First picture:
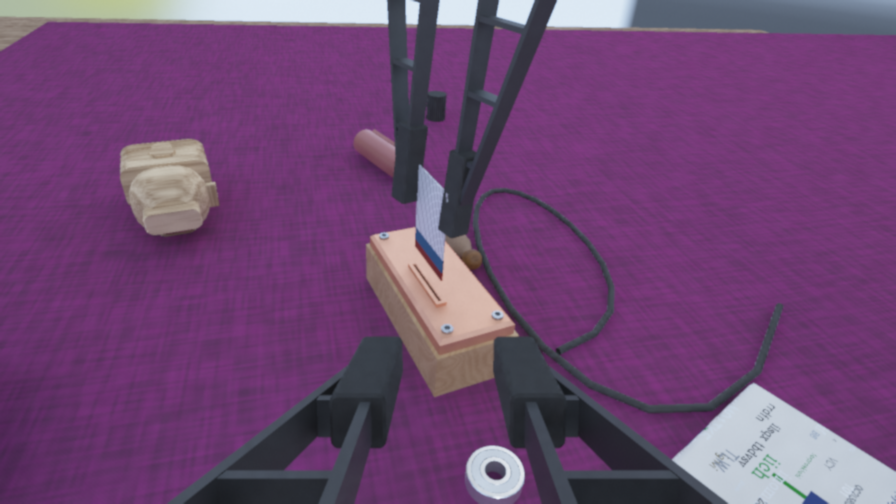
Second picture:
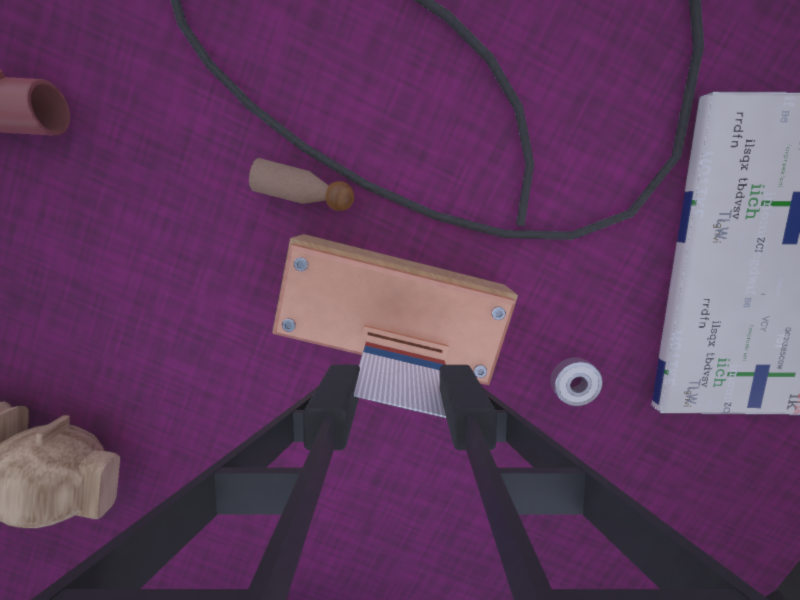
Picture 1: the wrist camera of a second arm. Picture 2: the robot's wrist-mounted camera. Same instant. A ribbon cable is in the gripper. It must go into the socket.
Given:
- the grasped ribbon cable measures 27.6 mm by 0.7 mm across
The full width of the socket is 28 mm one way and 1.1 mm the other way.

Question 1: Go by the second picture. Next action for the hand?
It's lined up and straight, so slide it straight in.
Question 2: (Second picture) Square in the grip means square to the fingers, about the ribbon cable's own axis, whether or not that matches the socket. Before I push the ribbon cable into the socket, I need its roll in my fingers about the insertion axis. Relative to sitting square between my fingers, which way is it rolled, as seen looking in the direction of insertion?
Clockwise
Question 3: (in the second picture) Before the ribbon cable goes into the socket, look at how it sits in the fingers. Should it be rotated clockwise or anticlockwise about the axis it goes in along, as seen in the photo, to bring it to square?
It should be rotated anticlockwise.
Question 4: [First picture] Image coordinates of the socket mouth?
(426, 281)
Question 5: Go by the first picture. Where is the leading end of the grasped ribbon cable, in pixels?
(427, 262)
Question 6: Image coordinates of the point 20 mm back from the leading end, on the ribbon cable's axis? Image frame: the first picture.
(430, 222)
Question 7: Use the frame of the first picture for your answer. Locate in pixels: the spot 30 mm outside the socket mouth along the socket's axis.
(429, 222)
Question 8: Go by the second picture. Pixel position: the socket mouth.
(405, 342)
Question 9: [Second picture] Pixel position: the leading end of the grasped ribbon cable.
(405, 351)
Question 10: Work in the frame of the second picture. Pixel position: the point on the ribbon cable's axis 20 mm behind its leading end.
(405, 375)
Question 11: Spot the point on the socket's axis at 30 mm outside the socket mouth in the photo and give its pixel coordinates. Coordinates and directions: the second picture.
(405, 376)
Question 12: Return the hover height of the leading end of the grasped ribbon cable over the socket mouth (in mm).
9.9
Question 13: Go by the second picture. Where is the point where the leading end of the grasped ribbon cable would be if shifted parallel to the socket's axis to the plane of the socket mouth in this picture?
(405, 342)
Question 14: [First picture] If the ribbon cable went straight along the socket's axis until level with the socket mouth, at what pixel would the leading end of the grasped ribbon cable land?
(426, 281)
